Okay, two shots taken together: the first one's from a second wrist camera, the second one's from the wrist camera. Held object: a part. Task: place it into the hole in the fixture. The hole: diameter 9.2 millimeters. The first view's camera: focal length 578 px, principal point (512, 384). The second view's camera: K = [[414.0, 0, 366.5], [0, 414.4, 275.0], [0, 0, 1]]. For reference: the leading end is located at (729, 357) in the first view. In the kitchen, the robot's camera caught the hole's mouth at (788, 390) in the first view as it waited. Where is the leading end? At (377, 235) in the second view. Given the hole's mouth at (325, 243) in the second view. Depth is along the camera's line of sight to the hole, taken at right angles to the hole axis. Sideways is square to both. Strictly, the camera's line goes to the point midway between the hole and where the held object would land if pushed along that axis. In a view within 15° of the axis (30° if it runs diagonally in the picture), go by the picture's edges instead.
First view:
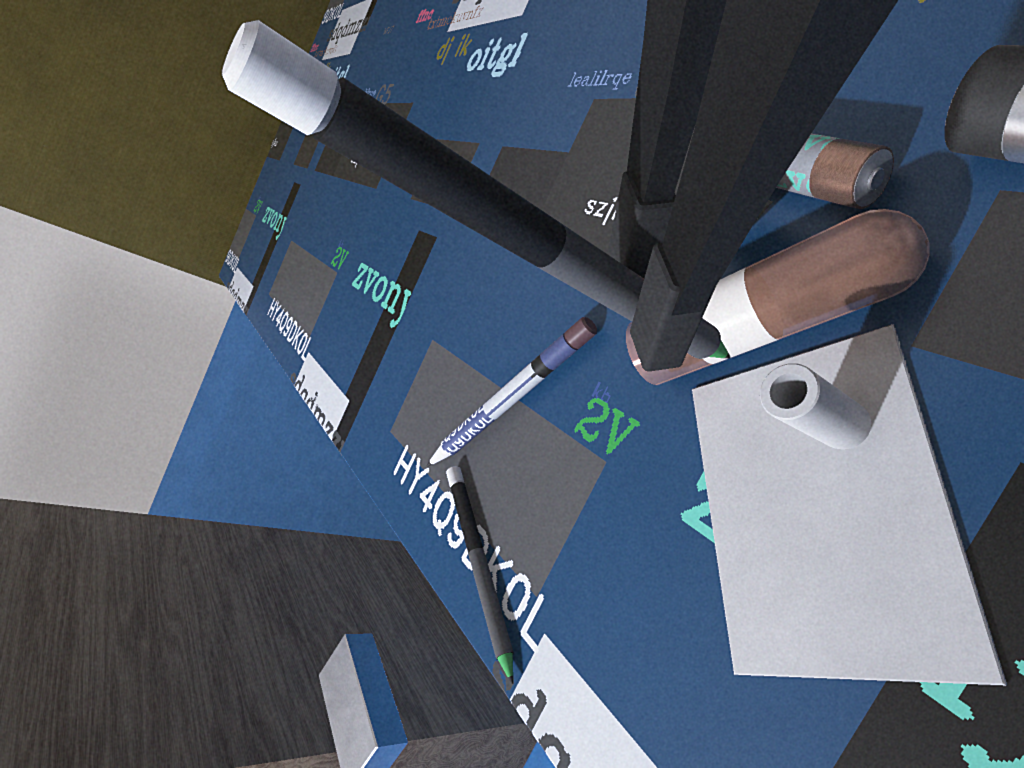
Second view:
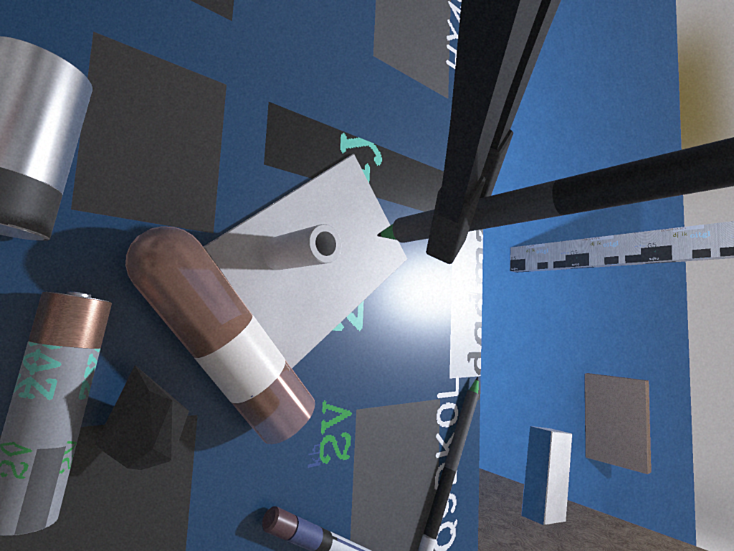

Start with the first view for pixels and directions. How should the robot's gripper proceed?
It's lined up and straight, so guide it straight in.
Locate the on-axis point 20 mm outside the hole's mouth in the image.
(751, 368)
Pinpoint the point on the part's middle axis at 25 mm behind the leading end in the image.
(665, 317)
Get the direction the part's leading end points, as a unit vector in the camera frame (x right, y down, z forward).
[0.72, 0.27, 0.64]
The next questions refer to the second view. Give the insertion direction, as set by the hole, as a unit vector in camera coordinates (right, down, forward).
[-0.63, 0.05, 0.77]
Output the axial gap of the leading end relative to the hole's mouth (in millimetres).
28.8
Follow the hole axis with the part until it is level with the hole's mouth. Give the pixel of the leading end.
(326, 245)
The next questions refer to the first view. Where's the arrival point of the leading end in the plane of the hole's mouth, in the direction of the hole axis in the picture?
(785, 391)
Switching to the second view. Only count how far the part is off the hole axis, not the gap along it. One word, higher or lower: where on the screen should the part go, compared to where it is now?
higher
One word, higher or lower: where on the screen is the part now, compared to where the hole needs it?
lower
